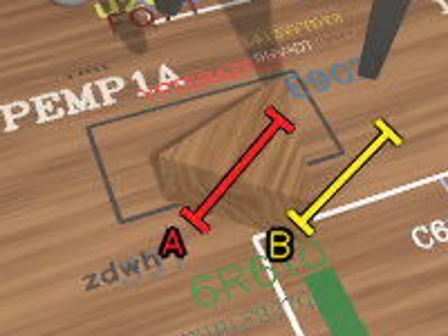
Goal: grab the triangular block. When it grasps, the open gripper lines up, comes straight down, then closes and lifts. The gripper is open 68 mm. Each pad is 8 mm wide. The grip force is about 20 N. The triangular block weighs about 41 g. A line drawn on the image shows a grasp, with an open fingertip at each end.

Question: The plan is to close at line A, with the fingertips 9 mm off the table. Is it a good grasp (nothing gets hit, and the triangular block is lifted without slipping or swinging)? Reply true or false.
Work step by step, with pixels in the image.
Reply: Open fingertips: (194, 220) and (280, 120)
Way in: a finger hits the triangular block at (283, 76).
Answer: false
